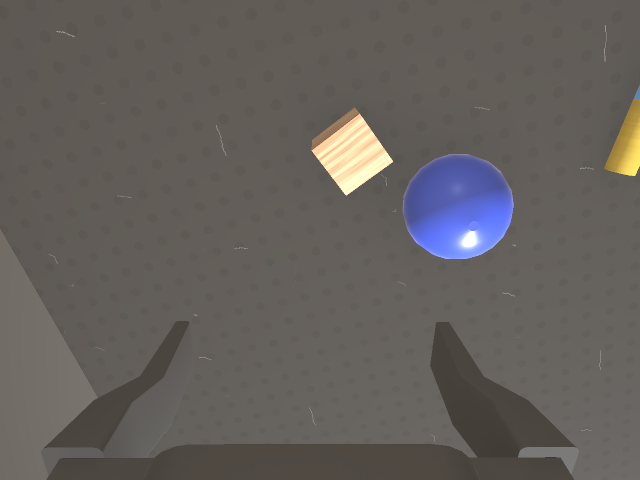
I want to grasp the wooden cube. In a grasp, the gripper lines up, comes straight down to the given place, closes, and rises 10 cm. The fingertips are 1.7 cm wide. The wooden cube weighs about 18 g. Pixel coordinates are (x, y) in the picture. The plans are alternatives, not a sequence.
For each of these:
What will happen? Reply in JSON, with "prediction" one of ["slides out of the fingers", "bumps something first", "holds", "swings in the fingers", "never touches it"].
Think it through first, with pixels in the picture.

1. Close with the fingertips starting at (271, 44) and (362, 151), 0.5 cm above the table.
Way in: a finger hits the wooden cube at (355, 172).
Answer: {"prediction": "bumps something first"}

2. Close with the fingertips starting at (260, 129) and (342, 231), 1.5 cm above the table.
Way in: clear.
Between the pads: nothing. They close 0.9 cm to the side of it.
Answer: {"prediction": "never touches it"}

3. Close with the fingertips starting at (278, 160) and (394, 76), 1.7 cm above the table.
Way in: clear.
The fingers overlap it by 1.4 cm from their tips.
Width at the pads: 3.0 cm
Once gripped, the pads press on it head-on.
Weight: about 18 g
Center of mass: (350, 150), 1.4 cm horizontally from the middle of where it's gripped
The pads can hold that.
Answer: {"prediction": "holds"}
